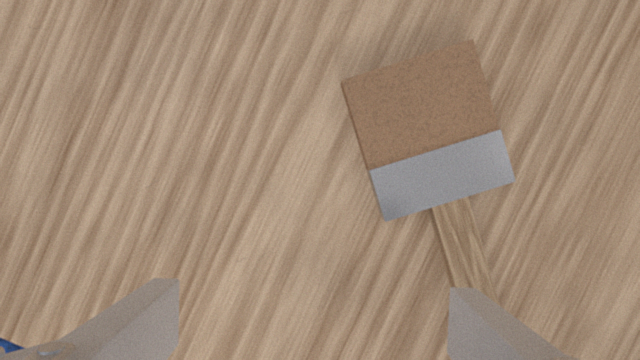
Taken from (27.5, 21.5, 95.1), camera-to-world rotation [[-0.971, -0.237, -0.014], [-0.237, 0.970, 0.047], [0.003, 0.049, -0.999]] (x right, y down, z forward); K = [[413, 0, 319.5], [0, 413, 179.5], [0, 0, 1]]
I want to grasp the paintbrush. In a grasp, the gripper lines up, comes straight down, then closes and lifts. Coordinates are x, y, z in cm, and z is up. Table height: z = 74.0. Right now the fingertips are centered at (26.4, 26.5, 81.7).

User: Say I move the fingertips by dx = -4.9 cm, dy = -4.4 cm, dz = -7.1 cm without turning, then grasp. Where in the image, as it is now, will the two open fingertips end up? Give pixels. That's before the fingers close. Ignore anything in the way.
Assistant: (342, 197) and (520, 203)

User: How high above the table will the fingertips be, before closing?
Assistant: 0.6 cm

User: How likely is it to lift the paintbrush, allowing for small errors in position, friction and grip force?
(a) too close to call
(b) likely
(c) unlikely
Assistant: b
